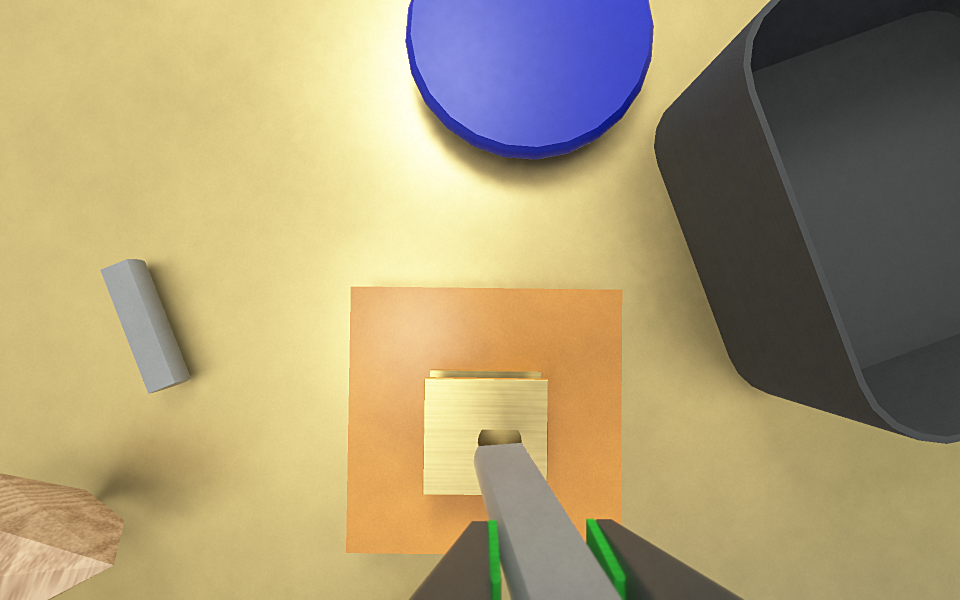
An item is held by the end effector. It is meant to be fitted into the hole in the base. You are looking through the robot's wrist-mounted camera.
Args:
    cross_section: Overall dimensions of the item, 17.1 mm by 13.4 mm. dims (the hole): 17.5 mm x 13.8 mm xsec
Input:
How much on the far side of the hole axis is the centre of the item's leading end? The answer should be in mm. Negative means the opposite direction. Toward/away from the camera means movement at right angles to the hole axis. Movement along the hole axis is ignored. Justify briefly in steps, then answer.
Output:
Tip at (500, 459), hole at (499, 442)
Gap along the axis ≈ 28.3 mm
Pushed straight in, it lands at (496, 428)
Its miss has a component of 14.5 px to the near side
Scale that way ≈ 2.54 px/mm
Offset = 14.5 / 2.54 = 5.7 mm
So: -5.7
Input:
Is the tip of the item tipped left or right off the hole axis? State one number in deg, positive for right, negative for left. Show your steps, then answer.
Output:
Tip at (500, 459)
30 mm back along its center line: (527, 520)
If it were straight, that would be at (507, 516)
The difference has a component of 18.7 px right
At about 4.33 px/mm, that's 18.7 / 4.33 = 4.3 mm
Its rear end leans asin(4.3 / 30) = 8° that way, so its tip points left
So: -8
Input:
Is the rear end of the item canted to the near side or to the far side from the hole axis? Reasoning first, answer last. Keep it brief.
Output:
If it were straight, the item would be seen about 24° from end-on
It's seen about 28° from end-on
Its rear end leans 28 - 24 = 4° to the far side, so its tip points to the near side
So: far side
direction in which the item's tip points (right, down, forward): [-0.15, -0.02, 0.99]
